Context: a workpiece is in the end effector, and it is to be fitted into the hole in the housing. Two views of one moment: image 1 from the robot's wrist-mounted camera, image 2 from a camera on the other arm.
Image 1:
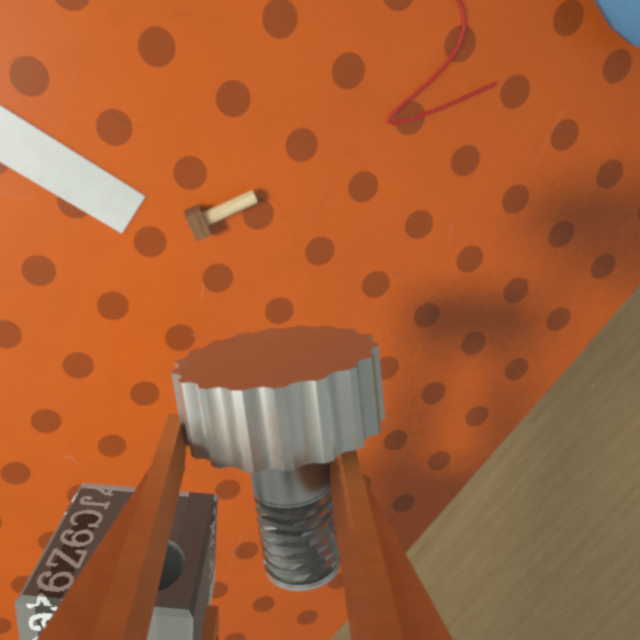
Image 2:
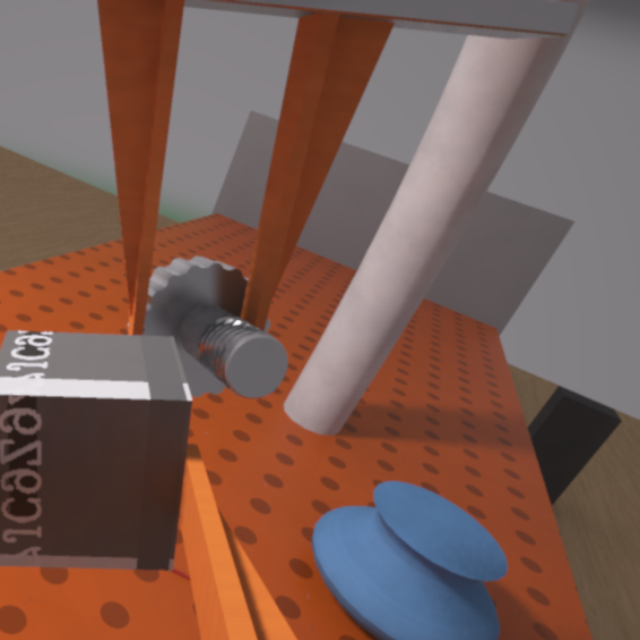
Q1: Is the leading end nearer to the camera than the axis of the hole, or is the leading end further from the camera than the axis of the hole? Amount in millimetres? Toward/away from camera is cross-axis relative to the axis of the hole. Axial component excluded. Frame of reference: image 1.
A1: 5.2 mm nearer
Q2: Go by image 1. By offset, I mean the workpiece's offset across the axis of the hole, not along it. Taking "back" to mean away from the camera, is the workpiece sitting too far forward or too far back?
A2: too far forward
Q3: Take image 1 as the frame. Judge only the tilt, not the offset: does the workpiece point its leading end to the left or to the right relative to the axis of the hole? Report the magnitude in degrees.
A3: 11° right
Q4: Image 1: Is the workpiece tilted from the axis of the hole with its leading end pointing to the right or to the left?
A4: right
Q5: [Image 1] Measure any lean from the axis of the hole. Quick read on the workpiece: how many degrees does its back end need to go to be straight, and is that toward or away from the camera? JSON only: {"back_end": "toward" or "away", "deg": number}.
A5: {"back_end": "toward", "deg": 9}
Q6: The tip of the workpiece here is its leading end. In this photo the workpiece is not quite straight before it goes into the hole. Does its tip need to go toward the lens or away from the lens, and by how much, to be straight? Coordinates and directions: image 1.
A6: Away from the lens, 9°
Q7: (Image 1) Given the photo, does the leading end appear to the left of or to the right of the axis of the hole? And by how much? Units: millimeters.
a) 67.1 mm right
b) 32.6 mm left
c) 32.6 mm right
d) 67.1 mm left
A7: c
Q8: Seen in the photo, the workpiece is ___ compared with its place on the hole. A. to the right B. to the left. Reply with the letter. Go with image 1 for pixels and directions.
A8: A
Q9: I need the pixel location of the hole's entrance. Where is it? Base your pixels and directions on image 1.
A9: (146, 563)
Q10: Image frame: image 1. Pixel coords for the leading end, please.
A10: (302, 566)
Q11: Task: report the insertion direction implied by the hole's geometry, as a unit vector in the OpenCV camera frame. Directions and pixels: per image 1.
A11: [-0.06, 0.93, 0.36]
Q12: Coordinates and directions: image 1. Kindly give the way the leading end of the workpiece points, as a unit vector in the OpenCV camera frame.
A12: [0.13, 0.97, 0.22]
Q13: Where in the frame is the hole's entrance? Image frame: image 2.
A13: (114, 382)
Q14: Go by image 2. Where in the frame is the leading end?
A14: (257, 367)
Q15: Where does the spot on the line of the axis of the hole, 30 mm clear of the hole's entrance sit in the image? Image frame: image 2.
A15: (111, 330)
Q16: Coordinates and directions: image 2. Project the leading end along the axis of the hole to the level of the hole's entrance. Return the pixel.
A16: (263, 378)
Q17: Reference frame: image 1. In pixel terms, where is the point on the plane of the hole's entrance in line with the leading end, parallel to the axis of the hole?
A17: (300, 585)
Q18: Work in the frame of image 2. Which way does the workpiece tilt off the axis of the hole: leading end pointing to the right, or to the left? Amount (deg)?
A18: 13° right
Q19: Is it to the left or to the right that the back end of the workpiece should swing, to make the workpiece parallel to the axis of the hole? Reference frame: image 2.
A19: right
